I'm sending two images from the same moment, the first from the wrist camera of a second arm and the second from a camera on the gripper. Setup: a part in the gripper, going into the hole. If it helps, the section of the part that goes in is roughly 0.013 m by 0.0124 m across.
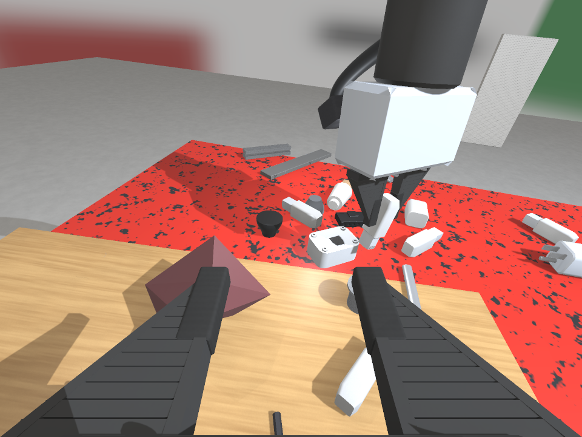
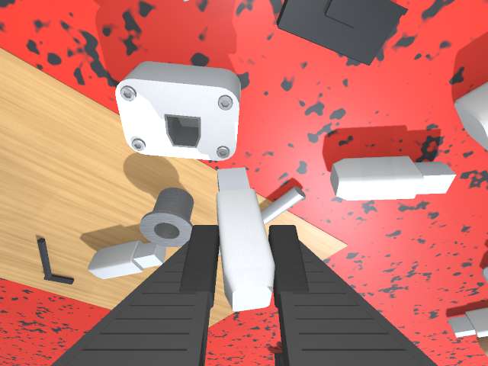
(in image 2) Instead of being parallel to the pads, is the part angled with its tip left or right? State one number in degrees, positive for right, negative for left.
-9
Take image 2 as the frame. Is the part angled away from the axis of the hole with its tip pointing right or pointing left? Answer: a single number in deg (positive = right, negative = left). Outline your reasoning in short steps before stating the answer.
Tip at [231, 179]
50 mm back along its center line: [249, 282]
If it were straight, that would be at [221, 282]
The difference has a component of 27.4 px right
At about 3.12 px/mm, that's 27.4 / 3.12 = 8.8 mm
Its back end leans asin(8.8 / 50) = 10° that way, so its tip points left
Answer: -10
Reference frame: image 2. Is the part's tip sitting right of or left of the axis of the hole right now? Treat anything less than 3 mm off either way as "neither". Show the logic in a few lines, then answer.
Tip at [231, 179], hole at [183, 132]
Gap along the axis ≈ 4.3 mm
Pushed straight in, it lands at [231, 173]
Its miss has a component of 55.6 px right
Scale that way ≈ 2.29 px/mm
Offset = 55.6 / 2.29 = 24.3 mm
Answer: Right
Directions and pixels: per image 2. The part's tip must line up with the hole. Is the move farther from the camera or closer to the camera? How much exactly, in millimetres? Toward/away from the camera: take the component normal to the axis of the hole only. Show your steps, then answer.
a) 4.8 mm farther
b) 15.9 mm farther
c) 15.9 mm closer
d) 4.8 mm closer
Image 2: tip at [231, 179], hole at [183, 132]
Image 1: tip at [366, 245], hole at [337, 240]
Let g be the gap along the axis, d the offset away from image 2's camera, and s the offset to the right in image 2
s ≈ 24.3 mm
In image 2 it looks 11.5 mm out along the axis: 0.55 g + 0.82 d - 0.16 s = 11.5
In image 1 it looks 2.6 mm out along the axis: 0.78 g - 0.53 d + 0.32 s = 2.6
Solving: g = 4.2 mm, d = 15.9 mm
Answer: c
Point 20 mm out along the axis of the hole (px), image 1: [340, 225]
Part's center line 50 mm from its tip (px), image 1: [387, 202]
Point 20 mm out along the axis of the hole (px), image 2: [172, 160]
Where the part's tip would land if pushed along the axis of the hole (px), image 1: [365, 248]
